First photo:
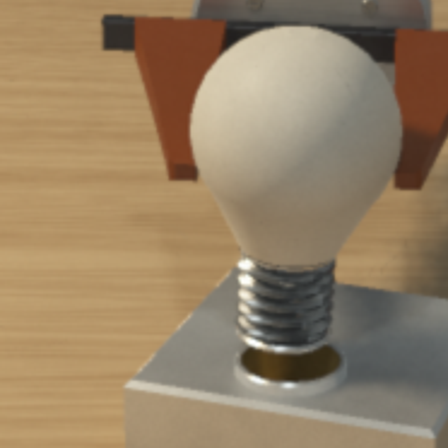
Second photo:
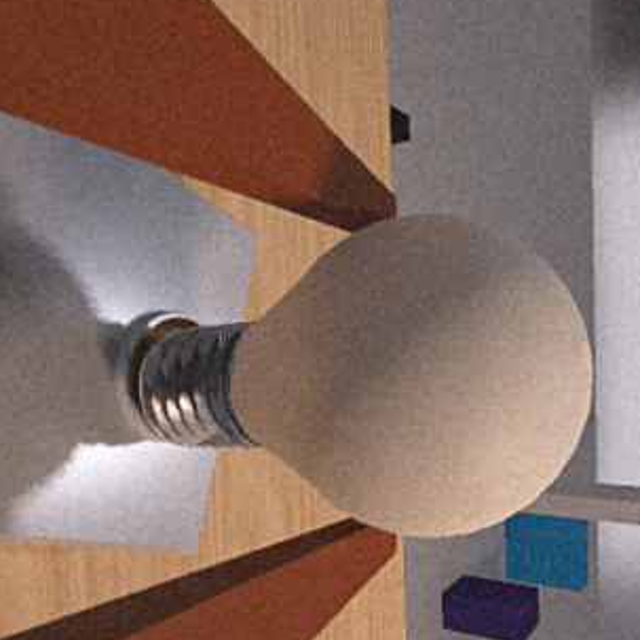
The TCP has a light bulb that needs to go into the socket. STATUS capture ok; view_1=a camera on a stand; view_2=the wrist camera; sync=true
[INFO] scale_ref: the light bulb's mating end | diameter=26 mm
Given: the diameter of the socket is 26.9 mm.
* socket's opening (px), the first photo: [291, 359]
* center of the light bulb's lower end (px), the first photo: [283, 333]
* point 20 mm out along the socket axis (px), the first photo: [292, 291]
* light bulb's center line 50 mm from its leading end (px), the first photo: [294, 160]
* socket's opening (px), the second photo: [181, 376]
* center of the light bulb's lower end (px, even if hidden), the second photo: [183, 388]
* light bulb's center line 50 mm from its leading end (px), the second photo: [386, 377]
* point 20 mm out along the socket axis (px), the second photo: [248, 376]
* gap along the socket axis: 5 mm
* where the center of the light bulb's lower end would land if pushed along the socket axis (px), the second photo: [166, 387]
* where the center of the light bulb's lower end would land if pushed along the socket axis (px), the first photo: [282, 352]
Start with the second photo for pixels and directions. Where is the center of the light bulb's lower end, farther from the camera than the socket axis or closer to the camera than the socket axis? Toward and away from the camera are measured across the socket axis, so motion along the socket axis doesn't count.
closer
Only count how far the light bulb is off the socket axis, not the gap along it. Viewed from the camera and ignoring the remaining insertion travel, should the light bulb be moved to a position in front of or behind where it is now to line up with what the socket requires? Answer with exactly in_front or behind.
behind
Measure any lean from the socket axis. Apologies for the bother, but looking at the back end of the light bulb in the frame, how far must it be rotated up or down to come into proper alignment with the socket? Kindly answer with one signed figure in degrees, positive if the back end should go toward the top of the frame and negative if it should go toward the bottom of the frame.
-3°
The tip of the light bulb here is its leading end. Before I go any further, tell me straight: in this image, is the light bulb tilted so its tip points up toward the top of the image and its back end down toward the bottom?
No
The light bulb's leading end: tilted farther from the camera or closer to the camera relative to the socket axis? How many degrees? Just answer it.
closer, 1 degree
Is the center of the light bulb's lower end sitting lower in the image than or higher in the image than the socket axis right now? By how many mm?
lower, 2 mm
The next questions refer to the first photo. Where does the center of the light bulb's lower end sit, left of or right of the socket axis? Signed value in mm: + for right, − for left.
-2
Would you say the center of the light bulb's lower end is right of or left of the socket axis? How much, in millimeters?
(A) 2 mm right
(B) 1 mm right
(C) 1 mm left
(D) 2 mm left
D
